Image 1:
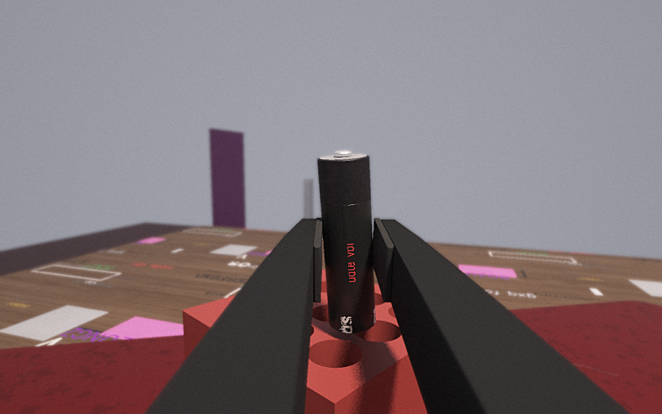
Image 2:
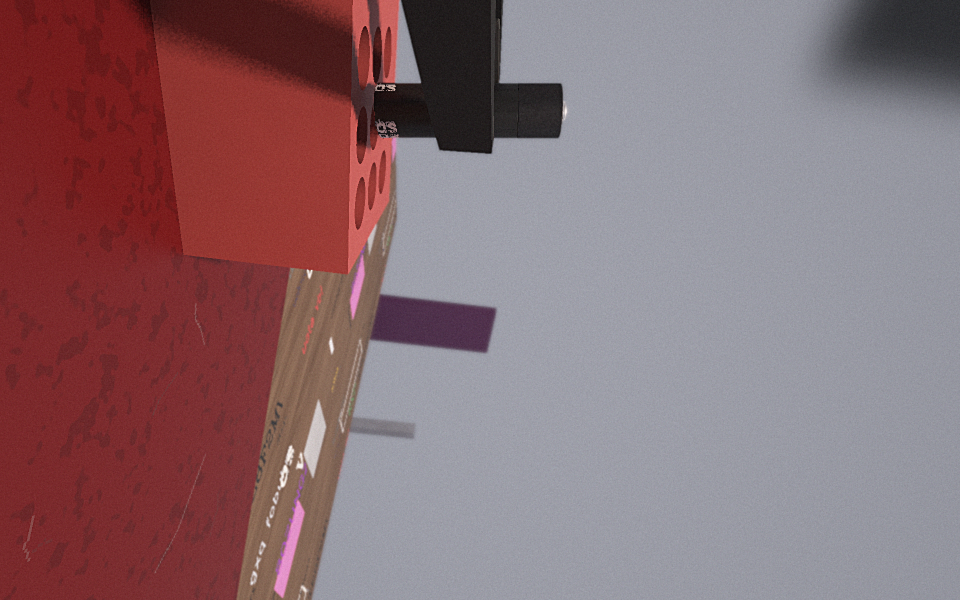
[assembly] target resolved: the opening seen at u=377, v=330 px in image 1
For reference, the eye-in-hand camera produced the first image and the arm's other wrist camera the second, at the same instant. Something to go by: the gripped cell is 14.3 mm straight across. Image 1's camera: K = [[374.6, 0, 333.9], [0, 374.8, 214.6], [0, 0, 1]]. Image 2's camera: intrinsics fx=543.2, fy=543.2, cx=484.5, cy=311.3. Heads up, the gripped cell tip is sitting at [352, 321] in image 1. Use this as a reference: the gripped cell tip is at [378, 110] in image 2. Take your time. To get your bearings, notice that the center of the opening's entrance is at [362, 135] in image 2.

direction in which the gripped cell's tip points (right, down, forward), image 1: [0.06, 0.96, 0.25]
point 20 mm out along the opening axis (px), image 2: [435, 145]
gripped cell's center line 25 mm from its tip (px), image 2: [469, 111]
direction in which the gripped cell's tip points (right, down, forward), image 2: [-1.00, -0.01, 0.02]
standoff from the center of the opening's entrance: 3.5 mm
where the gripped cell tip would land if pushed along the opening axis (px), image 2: [366, 109]
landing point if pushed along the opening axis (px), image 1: [352, 332]
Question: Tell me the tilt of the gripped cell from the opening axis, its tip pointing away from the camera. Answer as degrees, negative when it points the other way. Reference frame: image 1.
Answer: 7
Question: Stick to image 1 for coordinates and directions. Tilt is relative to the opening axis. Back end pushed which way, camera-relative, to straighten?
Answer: Away from the camera.
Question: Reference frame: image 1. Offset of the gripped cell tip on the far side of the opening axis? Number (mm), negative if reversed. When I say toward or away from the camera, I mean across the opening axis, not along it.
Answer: -2.0
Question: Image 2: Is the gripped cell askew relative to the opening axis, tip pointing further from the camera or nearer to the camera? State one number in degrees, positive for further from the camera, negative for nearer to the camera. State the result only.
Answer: 3
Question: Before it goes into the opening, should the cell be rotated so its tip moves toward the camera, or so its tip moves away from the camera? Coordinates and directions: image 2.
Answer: It should be rotated so its tip moves toward the camera.
